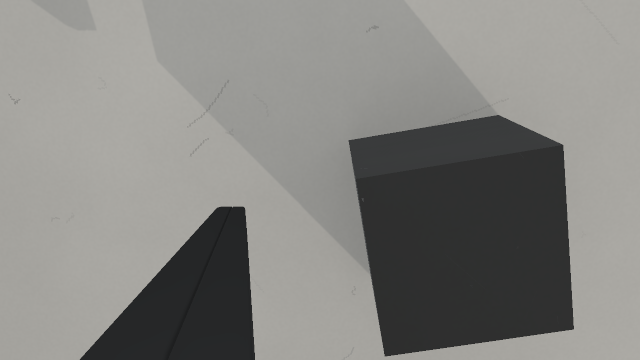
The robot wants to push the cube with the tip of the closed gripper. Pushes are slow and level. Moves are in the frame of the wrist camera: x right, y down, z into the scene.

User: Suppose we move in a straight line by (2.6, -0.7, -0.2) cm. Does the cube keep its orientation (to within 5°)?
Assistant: No.

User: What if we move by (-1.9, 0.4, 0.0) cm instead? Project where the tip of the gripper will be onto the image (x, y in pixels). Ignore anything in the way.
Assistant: (124, 243)
